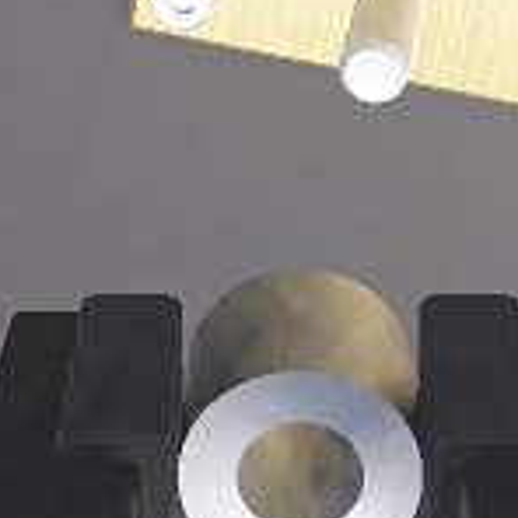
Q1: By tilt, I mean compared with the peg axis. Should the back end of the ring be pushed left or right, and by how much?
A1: Left, 7°
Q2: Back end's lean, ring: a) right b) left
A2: a
